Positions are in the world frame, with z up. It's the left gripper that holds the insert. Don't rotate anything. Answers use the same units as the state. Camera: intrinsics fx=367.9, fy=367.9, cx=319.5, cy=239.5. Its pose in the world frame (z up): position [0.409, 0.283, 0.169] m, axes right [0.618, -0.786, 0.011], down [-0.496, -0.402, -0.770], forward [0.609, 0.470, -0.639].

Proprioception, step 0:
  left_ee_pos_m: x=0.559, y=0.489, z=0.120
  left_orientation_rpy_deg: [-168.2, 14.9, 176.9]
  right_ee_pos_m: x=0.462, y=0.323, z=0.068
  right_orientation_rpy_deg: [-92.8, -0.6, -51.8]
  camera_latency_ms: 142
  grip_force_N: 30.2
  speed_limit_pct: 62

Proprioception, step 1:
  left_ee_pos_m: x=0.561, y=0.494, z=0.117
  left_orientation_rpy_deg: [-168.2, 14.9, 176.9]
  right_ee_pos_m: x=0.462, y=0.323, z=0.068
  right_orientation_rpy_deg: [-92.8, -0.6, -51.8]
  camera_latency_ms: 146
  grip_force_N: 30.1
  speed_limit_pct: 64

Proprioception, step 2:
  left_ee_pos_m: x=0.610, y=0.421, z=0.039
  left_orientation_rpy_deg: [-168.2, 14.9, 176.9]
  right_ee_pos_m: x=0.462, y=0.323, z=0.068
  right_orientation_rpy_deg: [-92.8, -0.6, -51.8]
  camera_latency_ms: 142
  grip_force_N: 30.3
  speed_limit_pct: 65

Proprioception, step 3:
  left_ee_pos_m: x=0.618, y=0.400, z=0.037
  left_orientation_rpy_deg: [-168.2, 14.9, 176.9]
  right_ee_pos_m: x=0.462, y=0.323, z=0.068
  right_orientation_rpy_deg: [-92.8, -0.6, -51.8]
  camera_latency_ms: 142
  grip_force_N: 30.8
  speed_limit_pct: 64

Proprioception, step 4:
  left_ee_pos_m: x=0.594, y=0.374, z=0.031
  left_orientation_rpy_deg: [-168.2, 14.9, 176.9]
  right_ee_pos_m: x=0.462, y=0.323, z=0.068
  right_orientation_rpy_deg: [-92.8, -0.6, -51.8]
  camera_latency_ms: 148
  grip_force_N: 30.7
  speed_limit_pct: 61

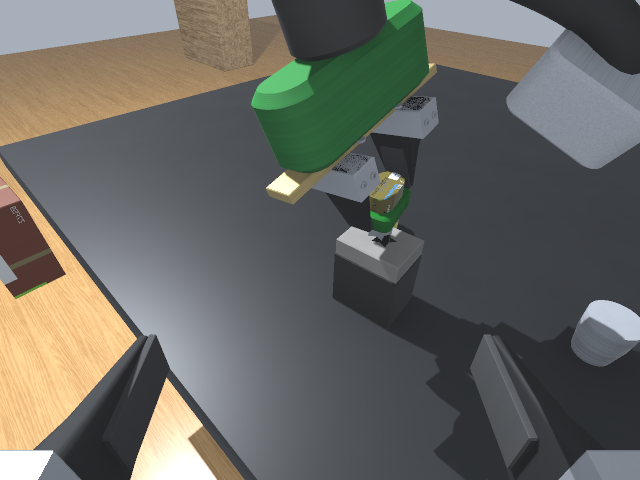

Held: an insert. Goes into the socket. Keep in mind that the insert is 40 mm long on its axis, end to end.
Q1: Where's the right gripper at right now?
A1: x=0.462, y=0.323, z=0.068
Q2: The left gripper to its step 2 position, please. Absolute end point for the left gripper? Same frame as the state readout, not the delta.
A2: x=0.610, y=0.421, z=0.039
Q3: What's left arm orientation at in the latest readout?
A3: [-168.2, 14.9, 176.9]
